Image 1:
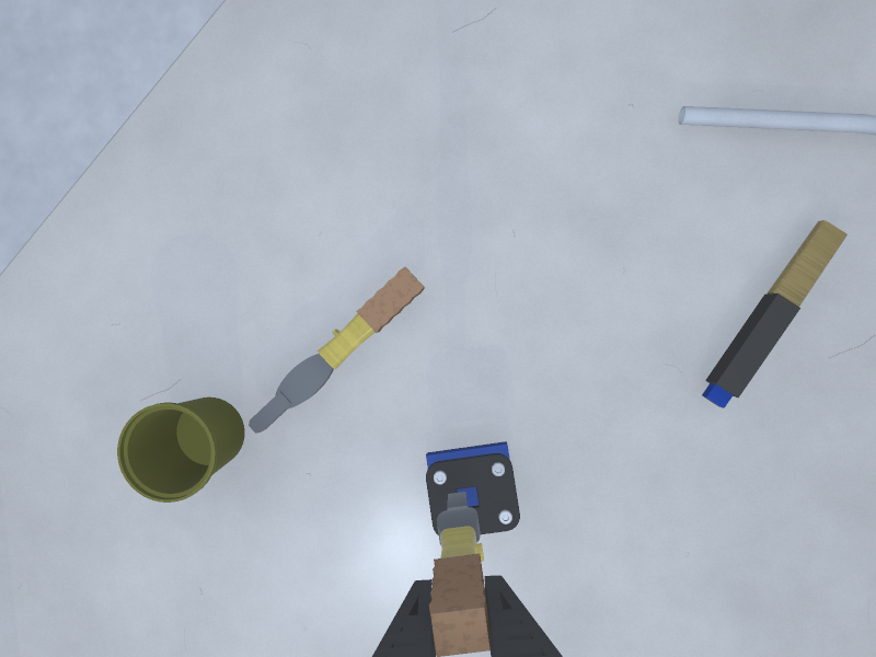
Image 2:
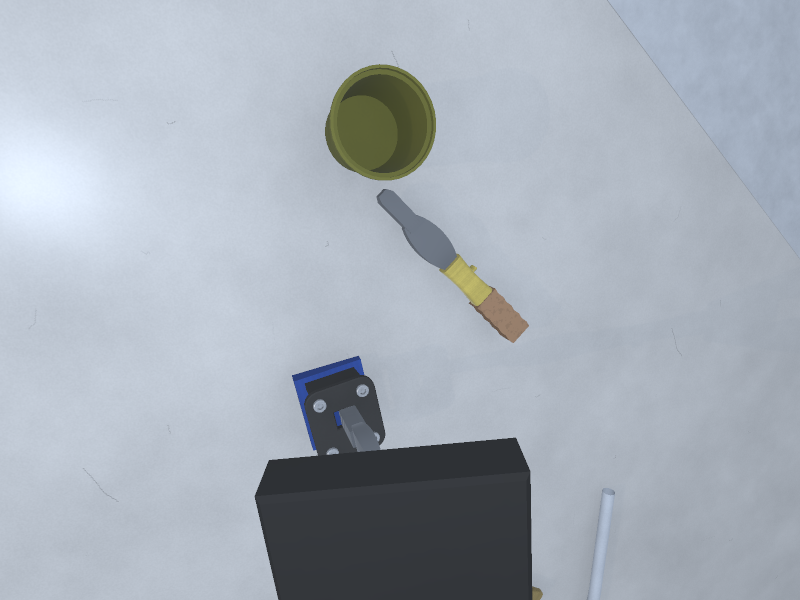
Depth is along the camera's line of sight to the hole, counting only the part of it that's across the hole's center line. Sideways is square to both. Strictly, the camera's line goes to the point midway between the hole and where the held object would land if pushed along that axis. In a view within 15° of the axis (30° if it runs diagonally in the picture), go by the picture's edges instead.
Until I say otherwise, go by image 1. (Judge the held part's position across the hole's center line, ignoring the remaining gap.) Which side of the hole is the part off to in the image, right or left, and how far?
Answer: Left, 3.6 mm
